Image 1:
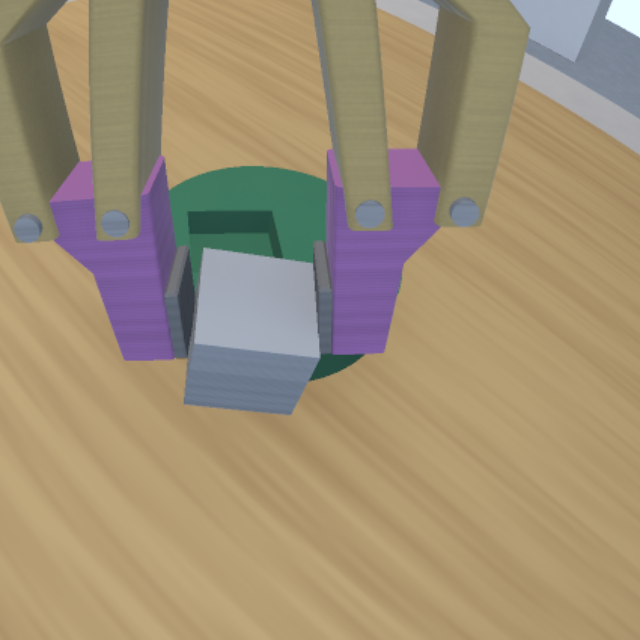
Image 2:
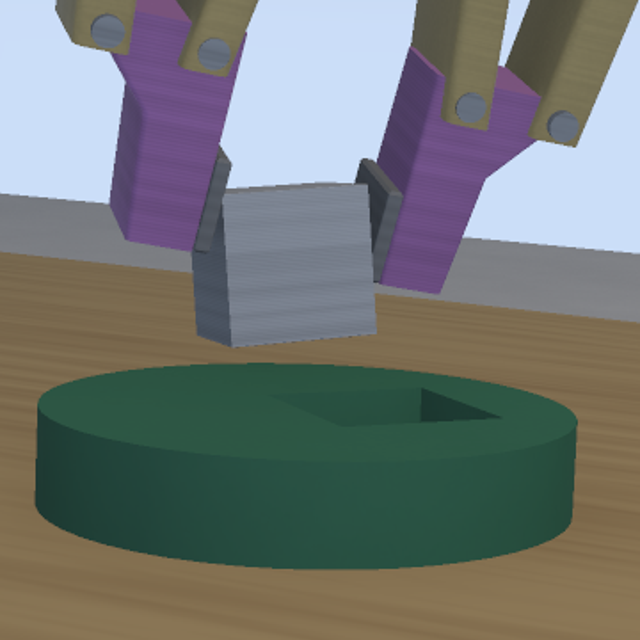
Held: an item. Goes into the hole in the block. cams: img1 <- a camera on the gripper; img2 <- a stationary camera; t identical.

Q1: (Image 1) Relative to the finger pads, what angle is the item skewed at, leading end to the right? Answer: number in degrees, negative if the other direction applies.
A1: -14.1
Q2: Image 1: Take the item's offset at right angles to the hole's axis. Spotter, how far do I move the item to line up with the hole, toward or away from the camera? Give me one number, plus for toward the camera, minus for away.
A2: -42.1 mm
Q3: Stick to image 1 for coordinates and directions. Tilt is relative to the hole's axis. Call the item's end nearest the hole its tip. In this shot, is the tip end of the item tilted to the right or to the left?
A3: It's tilted to the left.
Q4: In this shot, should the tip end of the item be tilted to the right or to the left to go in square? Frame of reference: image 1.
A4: It should be tilted to the right.
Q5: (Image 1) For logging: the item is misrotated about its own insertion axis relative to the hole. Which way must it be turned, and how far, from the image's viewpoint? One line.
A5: counterclockwise 8.4 degrees
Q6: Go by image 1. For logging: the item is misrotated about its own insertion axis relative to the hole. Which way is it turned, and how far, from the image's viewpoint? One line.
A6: clockwise 8.4 degrees
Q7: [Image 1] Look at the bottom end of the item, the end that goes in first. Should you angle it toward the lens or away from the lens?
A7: toward
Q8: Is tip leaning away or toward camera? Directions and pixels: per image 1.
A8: away
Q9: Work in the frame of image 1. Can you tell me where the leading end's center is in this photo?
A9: (239, 364)
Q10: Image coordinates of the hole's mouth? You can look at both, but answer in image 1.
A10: (234, 239)
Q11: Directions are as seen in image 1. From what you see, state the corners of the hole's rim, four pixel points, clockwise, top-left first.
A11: (187, 211), (271, 210), (286, 270), (192, 272)
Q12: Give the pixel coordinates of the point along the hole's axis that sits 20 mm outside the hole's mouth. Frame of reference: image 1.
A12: (241, 177)
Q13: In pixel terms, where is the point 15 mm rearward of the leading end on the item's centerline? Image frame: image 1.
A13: (251, 323)
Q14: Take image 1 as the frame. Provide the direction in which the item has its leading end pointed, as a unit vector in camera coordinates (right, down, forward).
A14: [-0.25, 0.59, 0.77]
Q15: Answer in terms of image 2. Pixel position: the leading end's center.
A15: (285, 334)
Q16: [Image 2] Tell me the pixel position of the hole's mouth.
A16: (383, 406)
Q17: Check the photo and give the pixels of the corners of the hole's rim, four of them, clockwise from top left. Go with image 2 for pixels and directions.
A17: (266, 394), (421, 387), (504, 418), (341, 426)
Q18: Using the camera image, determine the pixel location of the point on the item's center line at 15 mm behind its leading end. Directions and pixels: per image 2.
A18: (278, 235)
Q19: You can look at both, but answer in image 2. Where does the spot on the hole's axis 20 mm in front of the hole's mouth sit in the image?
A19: (390, 257)
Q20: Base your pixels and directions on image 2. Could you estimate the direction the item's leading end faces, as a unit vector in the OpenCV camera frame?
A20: [0.05, 1.00, 0.07]
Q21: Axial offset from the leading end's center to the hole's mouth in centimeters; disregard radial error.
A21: 0.32 cm
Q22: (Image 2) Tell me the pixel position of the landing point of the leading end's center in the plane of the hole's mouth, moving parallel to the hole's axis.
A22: (284, 355)
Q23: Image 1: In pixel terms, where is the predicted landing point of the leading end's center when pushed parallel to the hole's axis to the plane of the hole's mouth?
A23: (238, 372)
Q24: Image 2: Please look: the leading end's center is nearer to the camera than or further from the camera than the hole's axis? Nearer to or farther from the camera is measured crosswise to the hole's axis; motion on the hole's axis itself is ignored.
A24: Further
